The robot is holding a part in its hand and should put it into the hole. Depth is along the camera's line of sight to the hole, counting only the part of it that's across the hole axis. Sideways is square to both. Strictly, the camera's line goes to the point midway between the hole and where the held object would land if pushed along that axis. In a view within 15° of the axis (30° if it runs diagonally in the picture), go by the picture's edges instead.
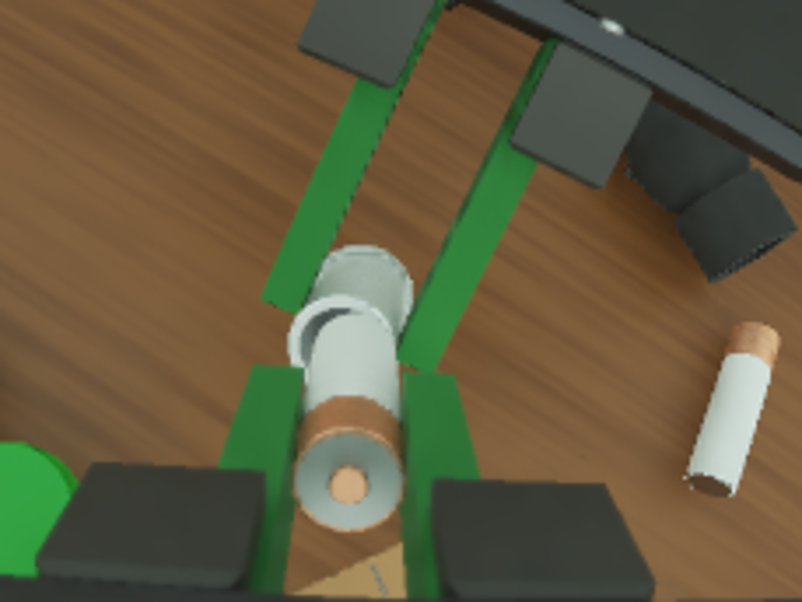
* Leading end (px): (354, 352)
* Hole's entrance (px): (340, 348)
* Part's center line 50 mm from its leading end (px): (348, 482)
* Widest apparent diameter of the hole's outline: 85 px
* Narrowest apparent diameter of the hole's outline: 79 px
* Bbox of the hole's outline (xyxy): [299, 307, 383, 387]
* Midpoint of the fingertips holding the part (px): (351, 417)
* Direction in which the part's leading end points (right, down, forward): [-0.07, -0.38, 0.92]
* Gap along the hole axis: 0.8 mm
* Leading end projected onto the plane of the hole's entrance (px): (355, 351)
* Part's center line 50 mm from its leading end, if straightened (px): (310, 487)

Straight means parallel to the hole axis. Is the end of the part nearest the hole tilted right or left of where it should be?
left

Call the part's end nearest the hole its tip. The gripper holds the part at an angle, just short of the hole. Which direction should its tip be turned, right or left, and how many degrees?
Right, 5 degrees

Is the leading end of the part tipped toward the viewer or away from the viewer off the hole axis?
Away

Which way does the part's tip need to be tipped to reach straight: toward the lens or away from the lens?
Toward the lens, by 3°.
